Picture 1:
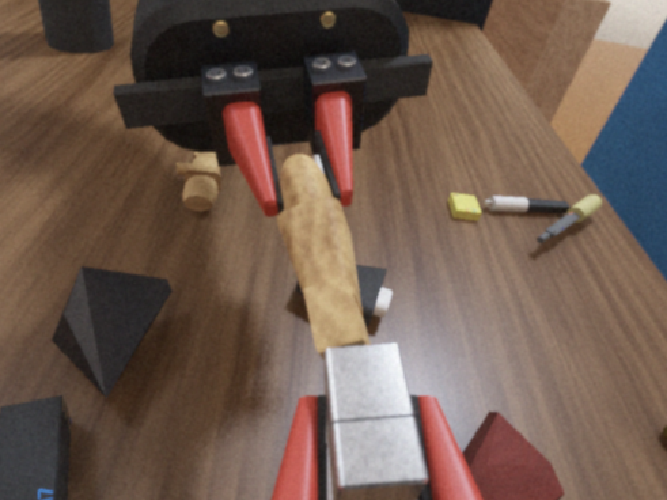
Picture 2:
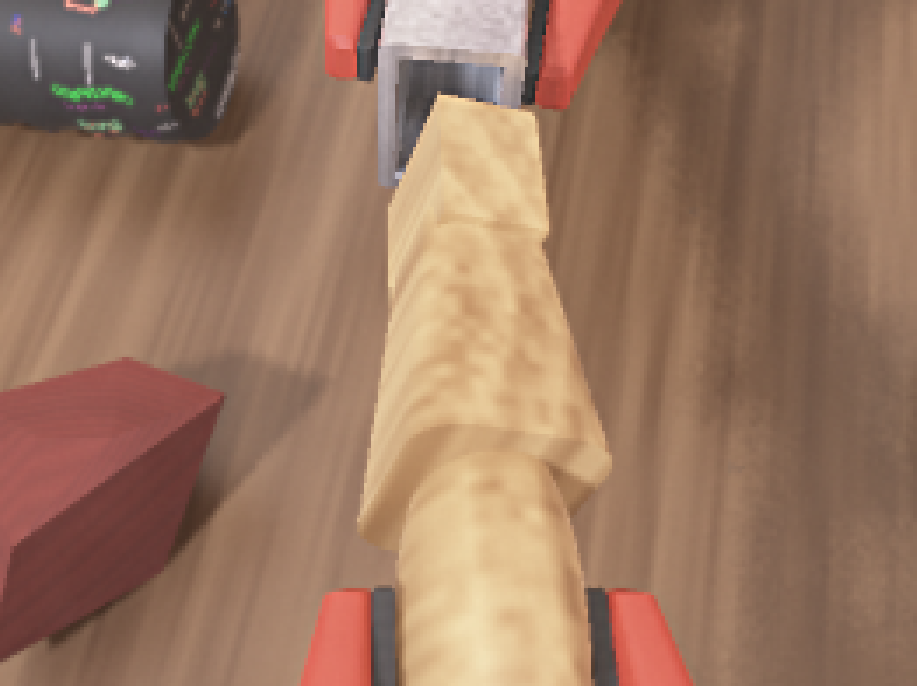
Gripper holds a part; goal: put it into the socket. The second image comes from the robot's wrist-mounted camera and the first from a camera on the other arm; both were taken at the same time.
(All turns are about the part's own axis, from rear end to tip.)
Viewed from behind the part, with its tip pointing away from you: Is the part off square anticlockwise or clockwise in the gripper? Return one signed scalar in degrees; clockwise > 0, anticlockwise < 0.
15
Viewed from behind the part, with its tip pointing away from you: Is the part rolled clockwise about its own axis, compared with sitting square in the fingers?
yes
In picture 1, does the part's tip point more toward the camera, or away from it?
toward
